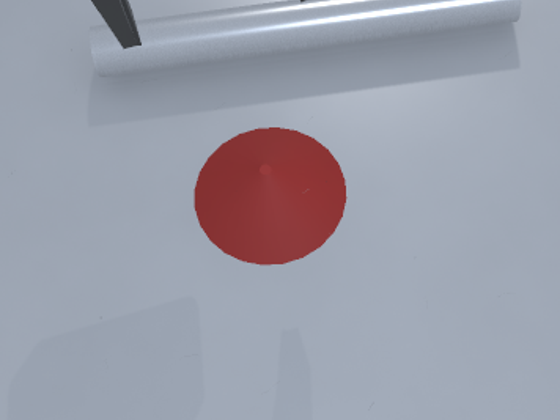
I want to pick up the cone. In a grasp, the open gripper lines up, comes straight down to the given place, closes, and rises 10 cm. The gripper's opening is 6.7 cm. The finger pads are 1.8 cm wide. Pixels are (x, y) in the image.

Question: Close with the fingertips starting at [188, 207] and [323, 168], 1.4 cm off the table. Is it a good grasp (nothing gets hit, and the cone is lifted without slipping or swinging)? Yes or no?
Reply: No
